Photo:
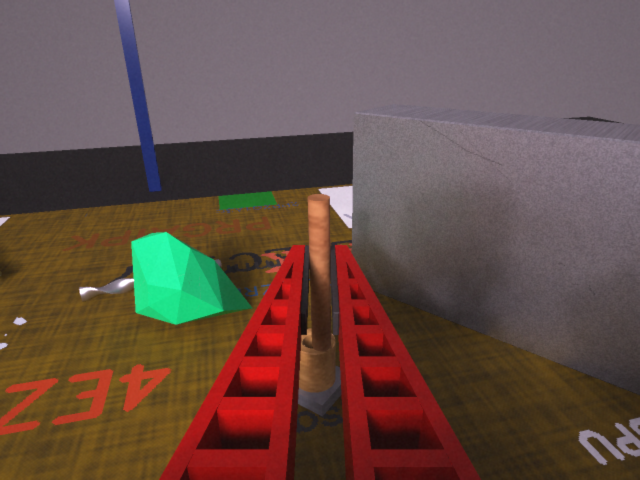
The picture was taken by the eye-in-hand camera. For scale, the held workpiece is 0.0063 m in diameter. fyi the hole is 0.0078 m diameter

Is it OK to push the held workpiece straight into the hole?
No. Move the held workpiece 2.4 mm to the left and 3.0 mm away from the viewer. Then guide it straight in.

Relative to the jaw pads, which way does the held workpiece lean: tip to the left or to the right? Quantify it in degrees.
1° right
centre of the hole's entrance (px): (314, 340)
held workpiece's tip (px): (321, 345)
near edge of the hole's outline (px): (314, 347)
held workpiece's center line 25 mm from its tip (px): (320, 278)
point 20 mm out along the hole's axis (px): (312, 288)
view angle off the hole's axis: 53°

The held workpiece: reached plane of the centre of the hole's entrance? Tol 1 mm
yes
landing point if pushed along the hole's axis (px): (321, 345)
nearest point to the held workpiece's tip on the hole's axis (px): (314, 339)
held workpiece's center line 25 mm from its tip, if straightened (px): (320, 278)
